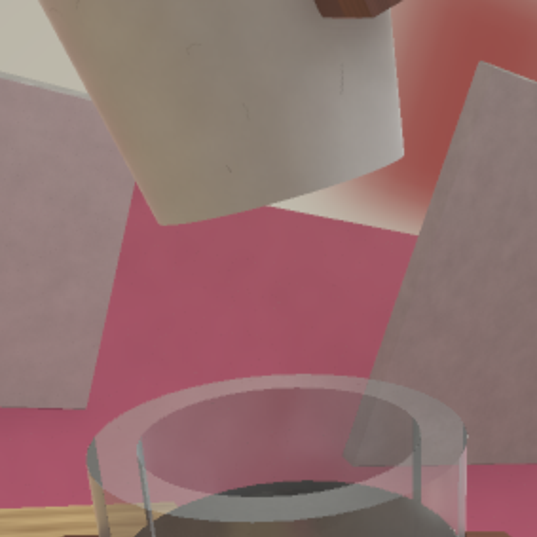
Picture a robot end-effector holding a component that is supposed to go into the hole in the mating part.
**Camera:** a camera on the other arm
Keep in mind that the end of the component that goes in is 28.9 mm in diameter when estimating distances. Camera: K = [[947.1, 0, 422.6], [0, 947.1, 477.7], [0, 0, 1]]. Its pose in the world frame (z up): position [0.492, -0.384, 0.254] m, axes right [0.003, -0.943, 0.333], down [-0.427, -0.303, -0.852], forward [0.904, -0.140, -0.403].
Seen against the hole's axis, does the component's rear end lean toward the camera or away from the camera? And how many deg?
away, 3°

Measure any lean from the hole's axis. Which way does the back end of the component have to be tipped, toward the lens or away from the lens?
Toward the lens

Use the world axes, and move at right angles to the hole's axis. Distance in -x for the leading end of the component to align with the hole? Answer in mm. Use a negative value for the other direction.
-0.3

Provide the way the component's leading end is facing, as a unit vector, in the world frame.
[-0.01, -0.55, -0.83]

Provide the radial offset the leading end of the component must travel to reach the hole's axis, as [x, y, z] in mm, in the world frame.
[0.3, 2.1, -0.7]
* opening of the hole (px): (281, 435)
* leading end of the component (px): (281, 187)
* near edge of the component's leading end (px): (282, 201)
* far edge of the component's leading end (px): (281, 176)
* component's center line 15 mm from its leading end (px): (239, 46)
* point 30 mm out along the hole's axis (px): (263, 193)
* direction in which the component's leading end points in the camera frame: [0.24, 0.88, 0.40]
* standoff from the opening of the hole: 30.7 mm
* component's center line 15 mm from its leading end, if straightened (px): (272, 42)
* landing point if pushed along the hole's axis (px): (298, 436)
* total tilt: 14°
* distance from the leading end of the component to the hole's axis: 2.2 mm
